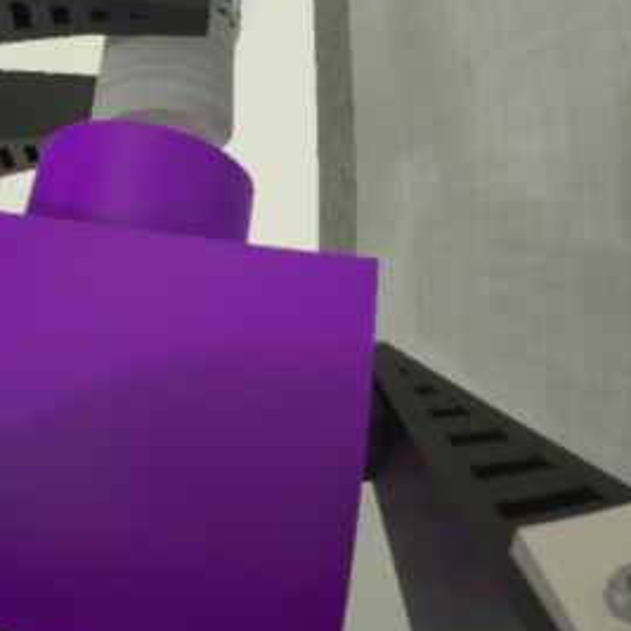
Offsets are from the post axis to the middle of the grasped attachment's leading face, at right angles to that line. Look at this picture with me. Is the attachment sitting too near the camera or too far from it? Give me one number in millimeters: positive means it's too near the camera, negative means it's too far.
+7.9 mm
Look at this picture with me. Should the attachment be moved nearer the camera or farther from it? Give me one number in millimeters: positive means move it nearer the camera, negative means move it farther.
-7.9 mm
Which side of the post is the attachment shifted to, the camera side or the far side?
The camera side, 7.9 mm.
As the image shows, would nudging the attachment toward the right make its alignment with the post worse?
No
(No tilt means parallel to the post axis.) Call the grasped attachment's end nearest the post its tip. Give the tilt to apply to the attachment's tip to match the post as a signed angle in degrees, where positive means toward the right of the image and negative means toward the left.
-7°
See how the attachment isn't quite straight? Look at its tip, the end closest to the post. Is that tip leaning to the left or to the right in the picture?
Right
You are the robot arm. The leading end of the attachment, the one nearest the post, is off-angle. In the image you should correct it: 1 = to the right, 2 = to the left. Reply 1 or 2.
2
